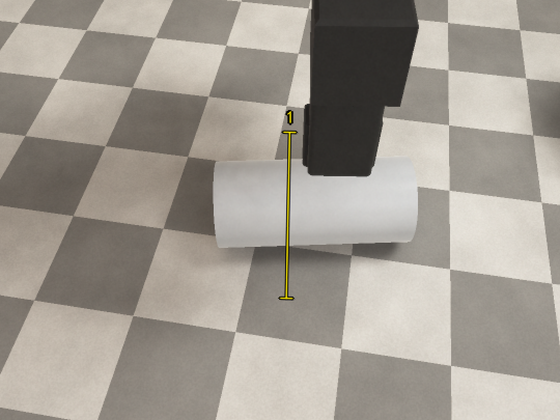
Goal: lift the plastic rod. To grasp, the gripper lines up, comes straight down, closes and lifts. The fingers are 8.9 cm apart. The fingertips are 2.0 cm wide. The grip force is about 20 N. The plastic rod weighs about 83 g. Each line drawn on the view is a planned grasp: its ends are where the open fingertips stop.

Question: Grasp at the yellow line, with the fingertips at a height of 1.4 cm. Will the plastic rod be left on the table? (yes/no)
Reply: no
